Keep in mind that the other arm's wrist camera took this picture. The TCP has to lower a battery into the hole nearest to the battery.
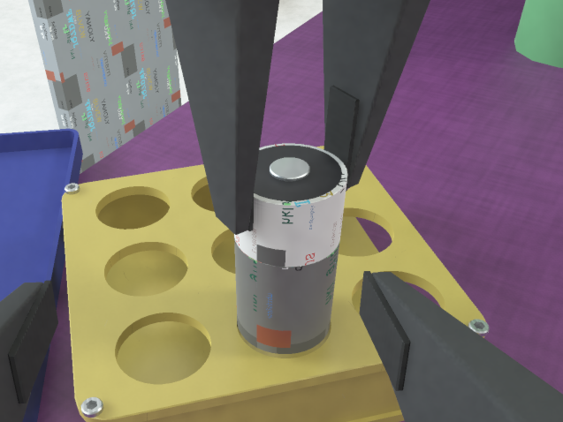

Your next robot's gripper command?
It's lined up and straight, so guide it straight in.
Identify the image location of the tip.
[283, 320]
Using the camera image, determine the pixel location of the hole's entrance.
[283, 322]
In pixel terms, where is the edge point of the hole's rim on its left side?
[237, 320]
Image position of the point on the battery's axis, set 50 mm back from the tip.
[288, 203]
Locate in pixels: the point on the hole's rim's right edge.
[331, 325]
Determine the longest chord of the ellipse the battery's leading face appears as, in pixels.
93 px
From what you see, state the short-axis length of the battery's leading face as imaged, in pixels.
65 px
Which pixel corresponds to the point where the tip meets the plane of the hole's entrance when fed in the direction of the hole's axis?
[283, 323]
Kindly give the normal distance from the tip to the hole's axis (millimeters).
0.2 mm
